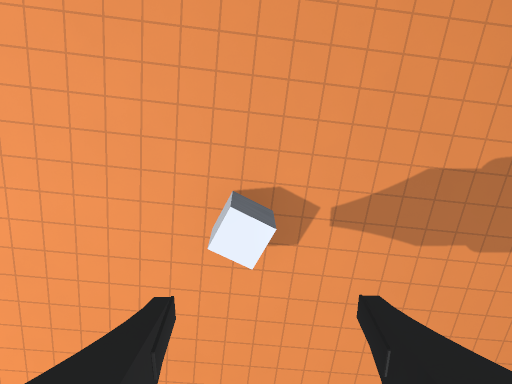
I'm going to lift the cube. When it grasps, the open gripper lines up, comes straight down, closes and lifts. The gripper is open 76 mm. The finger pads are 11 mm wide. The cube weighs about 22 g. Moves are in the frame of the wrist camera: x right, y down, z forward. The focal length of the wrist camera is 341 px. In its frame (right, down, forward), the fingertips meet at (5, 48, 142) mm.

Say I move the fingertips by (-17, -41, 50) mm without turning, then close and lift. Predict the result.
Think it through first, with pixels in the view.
Open fingertips: (166, 203) and (301, 203)
Their height above the table: 24 mm
Way in: clear.
The fingers overlap it by 5 mm from their tips.
They meet a corner or a slope.
That's too steep for friction to hold.
Answer: It slips out as the fingers close.

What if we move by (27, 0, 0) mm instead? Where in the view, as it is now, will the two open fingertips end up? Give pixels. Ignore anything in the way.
(240, 307) and (421, 305)

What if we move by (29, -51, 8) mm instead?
(246, 183) and (418, 183)

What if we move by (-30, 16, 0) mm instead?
(102, 345) and (285, 344)
